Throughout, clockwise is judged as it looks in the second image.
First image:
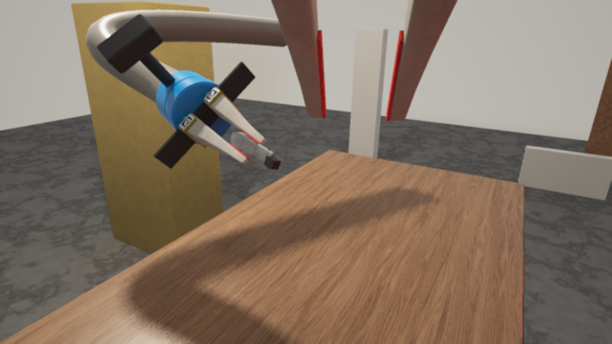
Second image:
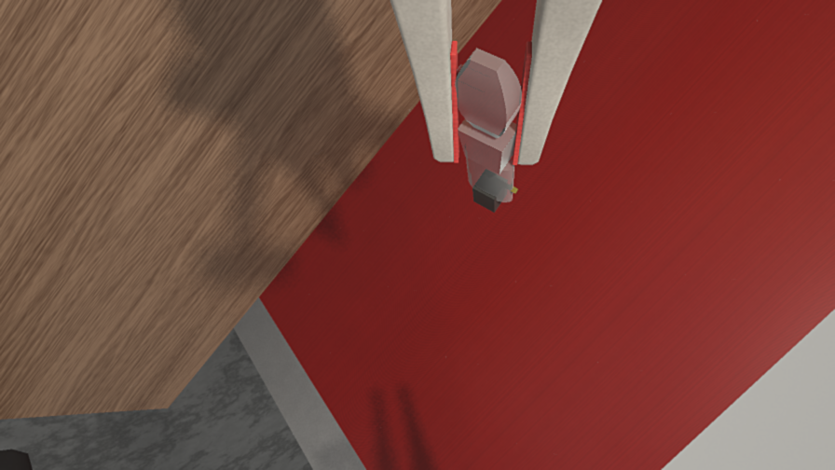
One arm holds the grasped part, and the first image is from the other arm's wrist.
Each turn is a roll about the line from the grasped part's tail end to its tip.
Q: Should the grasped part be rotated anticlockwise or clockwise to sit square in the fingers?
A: Anticlockwise

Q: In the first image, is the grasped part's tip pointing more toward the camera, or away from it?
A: Toward

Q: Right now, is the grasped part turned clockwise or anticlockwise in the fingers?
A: Clockwise
